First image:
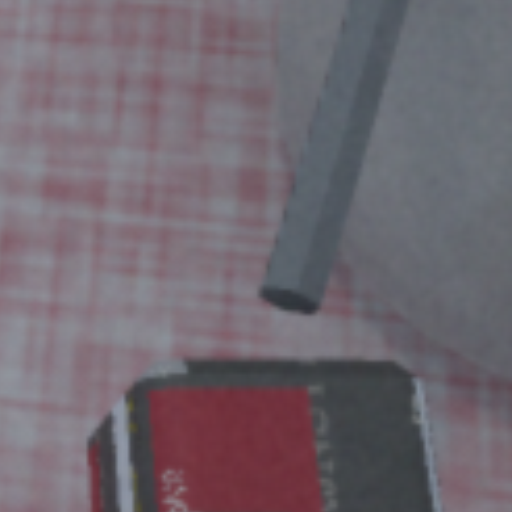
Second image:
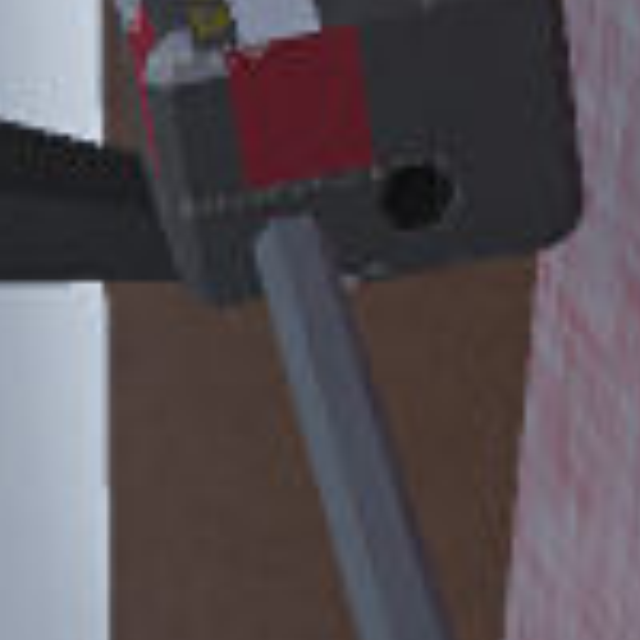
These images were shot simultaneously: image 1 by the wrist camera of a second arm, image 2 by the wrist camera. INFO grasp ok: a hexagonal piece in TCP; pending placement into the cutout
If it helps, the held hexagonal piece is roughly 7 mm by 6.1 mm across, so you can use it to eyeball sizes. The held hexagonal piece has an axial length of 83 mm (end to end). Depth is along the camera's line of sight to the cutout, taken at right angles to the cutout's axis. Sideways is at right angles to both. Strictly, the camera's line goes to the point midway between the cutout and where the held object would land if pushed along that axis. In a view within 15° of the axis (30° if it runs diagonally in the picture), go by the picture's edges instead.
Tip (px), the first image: (289, 301)
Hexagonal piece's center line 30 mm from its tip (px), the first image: (359, 66)
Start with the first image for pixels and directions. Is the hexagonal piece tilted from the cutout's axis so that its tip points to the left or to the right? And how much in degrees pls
Left, 21°
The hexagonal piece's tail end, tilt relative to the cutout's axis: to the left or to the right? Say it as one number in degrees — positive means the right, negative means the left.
+21
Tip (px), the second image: (291, 241)
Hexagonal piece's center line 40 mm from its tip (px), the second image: (396, 600)
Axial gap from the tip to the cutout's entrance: 8 mm
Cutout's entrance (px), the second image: (418, 199)
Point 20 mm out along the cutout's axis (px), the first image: (262, 237)
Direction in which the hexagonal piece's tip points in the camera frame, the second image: [-0.05, -0.66, 0.75]
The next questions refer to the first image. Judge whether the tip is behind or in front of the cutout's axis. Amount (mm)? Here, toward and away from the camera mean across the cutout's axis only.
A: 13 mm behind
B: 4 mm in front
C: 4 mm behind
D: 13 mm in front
D
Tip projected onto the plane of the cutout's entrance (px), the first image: (298, 377)
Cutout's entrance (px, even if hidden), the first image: (282, 404)
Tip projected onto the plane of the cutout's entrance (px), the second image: (275, 206)
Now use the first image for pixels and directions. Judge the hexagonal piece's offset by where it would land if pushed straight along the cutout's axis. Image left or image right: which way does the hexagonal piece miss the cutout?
Image right
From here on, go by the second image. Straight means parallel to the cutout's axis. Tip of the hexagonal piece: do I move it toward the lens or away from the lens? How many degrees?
Away from the lens, 21°
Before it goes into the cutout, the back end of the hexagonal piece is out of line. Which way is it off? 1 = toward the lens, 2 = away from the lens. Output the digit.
2
